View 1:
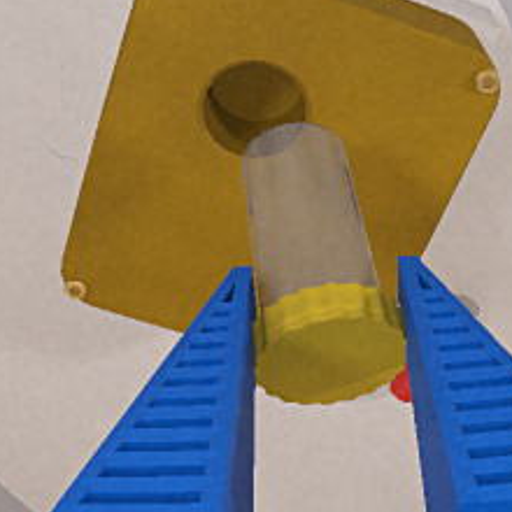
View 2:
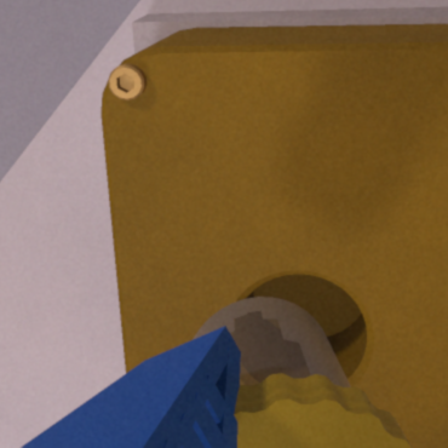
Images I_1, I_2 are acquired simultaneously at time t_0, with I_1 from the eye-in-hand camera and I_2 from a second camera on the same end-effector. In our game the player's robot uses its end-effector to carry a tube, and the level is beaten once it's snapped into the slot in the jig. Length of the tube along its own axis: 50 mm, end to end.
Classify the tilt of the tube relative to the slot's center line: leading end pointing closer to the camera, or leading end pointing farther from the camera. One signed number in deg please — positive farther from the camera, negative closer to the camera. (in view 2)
16

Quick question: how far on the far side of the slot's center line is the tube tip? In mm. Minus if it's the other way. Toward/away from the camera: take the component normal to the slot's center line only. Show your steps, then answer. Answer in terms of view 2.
View 2: leading end at [258, 368], slot at [299, 340]
View 1: leading end at [293, 159], slot at [254, 113]
Let g be the gap along the axis, d the offset away from view 2's camera, and s the offset to the right in view 2
s ≈ -5.2 mm
In view 2 it looks 5.0 mm out along the axis: 0.5 g + 0.87 d + 0.03 s = 5.0
In view 1 it looks 8.5 mm out along the axis: 0.41 g - 0.45 d + 0.79 s = 8.5
Solving: g = 22.8 mm, d = -7.2 mm
Final answer: -7.2
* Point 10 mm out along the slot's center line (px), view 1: [252, 132]
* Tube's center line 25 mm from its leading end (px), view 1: [310, 251]
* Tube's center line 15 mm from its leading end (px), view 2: [265, 405]
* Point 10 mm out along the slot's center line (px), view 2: [292, 370]
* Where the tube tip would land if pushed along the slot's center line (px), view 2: [279, 297]
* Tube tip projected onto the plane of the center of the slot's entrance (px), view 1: [292, 113]

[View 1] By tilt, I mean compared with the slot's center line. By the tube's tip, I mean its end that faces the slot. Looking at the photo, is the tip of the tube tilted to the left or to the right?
To the left.
